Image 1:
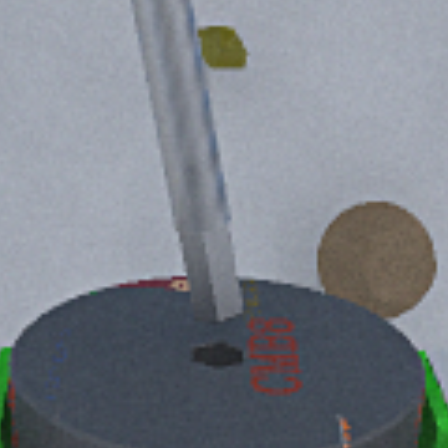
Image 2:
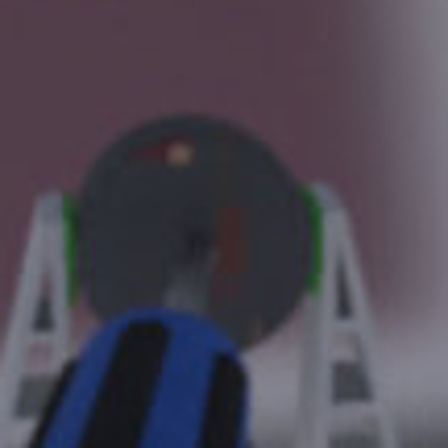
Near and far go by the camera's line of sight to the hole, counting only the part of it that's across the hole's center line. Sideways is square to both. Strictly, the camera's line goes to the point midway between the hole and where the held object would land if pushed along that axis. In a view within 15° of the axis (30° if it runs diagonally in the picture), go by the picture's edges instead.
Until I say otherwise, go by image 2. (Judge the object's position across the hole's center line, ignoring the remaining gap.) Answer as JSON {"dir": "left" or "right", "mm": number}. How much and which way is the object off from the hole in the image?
{"dir": "right", "mm": 1}
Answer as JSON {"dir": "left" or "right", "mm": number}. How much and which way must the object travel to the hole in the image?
{"dir": "left", "mm": 1}
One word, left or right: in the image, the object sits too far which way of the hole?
right
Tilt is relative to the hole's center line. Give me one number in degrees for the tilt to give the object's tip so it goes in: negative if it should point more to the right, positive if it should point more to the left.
+10°
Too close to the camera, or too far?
Too close.
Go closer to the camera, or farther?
Farther.
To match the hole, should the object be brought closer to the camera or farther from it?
Farther
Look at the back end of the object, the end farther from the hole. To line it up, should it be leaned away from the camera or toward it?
Away
